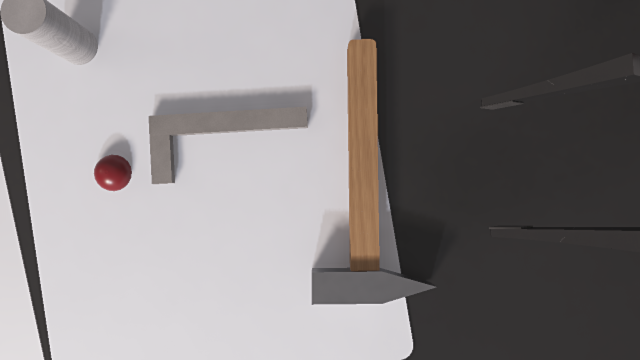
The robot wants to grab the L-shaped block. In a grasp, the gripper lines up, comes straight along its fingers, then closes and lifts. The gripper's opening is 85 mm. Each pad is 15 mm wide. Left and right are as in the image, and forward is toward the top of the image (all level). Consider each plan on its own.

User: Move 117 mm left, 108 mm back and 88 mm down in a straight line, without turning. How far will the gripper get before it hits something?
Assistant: All the way

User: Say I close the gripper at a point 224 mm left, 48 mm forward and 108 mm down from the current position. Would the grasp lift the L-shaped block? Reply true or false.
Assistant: true

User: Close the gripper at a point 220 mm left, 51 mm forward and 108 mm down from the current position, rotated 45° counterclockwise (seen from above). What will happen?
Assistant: It slips out of the fingers as they lift.

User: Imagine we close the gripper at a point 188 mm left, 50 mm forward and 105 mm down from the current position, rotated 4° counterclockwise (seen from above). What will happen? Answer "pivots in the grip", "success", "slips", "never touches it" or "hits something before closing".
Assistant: success

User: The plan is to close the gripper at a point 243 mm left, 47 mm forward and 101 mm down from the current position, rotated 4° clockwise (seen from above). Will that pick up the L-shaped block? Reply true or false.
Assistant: false

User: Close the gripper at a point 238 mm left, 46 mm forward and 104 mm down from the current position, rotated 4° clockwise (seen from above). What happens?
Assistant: It's held firmly, and lifts cleanly.

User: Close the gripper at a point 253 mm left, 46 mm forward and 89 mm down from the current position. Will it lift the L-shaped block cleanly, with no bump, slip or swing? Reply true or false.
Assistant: false

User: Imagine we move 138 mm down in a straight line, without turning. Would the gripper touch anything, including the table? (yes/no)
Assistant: yes

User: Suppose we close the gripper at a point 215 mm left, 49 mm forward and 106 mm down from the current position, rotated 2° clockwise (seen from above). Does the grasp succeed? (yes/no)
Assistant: yes

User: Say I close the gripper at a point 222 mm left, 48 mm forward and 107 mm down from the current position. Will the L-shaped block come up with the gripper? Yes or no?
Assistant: Yes

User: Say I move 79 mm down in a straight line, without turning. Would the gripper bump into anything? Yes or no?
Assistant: No
